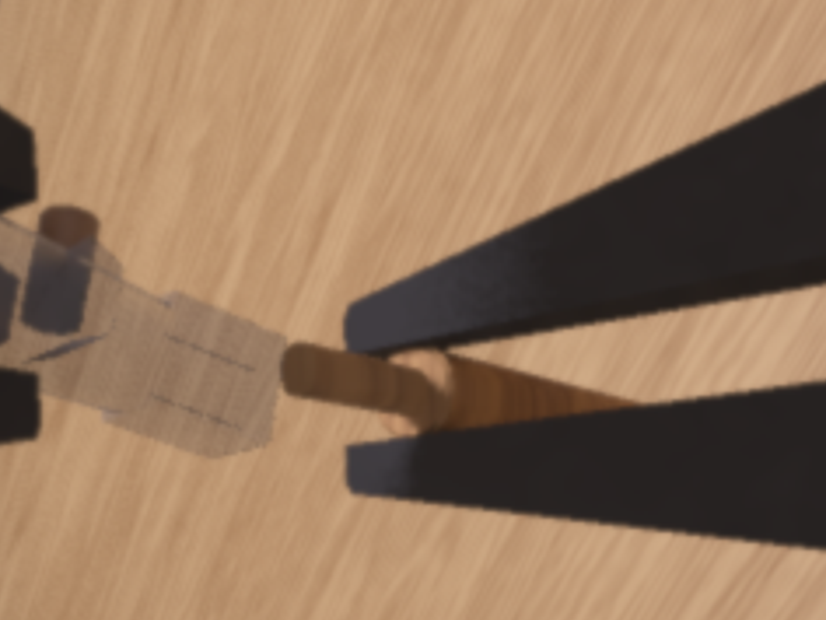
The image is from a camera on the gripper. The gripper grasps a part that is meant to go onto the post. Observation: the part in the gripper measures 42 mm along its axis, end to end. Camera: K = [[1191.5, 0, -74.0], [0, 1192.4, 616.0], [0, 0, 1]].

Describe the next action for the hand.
Tilt the part's rear end 9 degrees down in the image and 19 degrees towards the camera, pivoting on its leading end. Shift the part 4.1 mm up in the image and 1.6 mm towards the camera. Then guide it straight on.

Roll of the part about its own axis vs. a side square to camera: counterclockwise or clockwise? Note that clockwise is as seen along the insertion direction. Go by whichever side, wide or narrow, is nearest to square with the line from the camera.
counterclockwise

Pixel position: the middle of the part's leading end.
[247, 399]

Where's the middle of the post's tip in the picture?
[297, 369]

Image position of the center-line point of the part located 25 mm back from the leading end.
[51, 323]

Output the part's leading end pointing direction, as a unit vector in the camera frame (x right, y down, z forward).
[0.88, 0.23, 0.41]

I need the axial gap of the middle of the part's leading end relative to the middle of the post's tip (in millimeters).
5.4 mm

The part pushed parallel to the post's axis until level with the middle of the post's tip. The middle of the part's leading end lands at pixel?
[276, 404]

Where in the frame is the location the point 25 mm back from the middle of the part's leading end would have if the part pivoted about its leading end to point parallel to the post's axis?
[92, 373]

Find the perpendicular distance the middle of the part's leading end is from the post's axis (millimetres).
4.4 mm
